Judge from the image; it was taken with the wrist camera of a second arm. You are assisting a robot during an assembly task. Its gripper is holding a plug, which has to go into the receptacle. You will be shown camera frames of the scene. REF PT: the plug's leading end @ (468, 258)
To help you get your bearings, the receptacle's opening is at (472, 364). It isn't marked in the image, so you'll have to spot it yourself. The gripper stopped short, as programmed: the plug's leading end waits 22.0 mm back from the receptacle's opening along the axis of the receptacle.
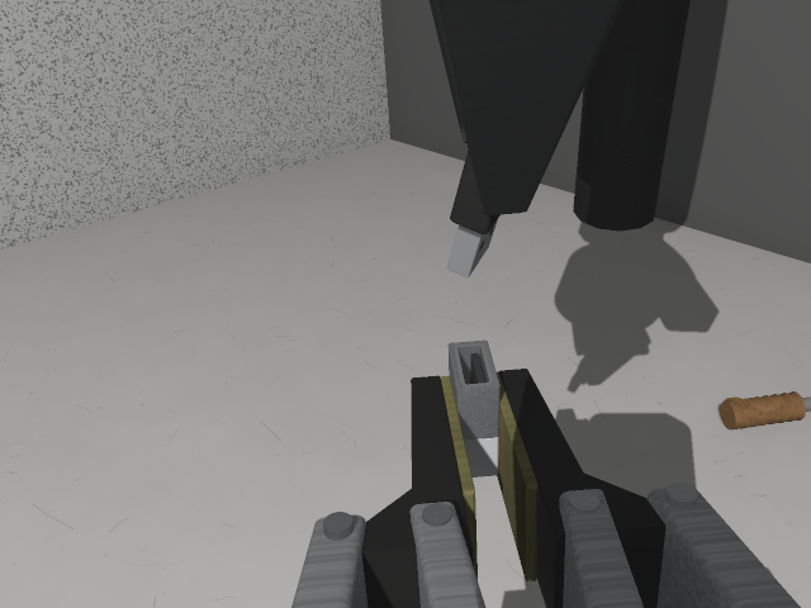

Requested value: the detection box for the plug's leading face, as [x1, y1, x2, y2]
[446, 238, 489, 278]

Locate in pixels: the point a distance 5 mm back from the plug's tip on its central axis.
(474, 237)

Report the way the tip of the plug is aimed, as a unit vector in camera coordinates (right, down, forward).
[-0.18, 0.74, 0.65]

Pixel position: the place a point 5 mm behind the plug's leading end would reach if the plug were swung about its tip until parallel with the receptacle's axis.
(467, 234)

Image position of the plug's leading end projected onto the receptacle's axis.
(472, 270)

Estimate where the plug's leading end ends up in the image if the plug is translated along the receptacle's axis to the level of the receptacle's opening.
(468, 350)

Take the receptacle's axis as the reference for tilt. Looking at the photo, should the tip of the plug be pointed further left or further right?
It should be pointed further right.

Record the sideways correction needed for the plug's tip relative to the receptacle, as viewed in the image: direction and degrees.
Right, 14°

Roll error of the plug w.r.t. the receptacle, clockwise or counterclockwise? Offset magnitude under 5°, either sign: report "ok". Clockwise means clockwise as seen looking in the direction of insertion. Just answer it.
clockwise

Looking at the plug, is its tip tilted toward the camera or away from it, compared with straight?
away

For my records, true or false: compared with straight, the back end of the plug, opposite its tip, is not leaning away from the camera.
True

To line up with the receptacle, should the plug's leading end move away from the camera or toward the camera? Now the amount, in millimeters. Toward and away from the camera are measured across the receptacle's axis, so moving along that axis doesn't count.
toward, 4.7 mm

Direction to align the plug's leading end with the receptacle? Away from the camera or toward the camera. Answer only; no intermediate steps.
toward

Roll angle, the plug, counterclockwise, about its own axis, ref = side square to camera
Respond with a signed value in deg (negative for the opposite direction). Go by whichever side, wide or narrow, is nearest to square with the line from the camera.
-10

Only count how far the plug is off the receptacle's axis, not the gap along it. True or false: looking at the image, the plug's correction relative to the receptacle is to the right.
True

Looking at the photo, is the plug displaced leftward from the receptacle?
Yes

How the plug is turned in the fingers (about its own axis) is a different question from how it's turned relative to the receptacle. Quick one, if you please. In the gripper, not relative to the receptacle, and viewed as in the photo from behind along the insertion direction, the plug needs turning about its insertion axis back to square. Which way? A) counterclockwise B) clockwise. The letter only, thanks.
A

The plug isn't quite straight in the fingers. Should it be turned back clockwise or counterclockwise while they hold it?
It should be turned back counterclockwise, 28 degrees.

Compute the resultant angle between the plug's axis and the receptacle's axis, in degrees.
16°
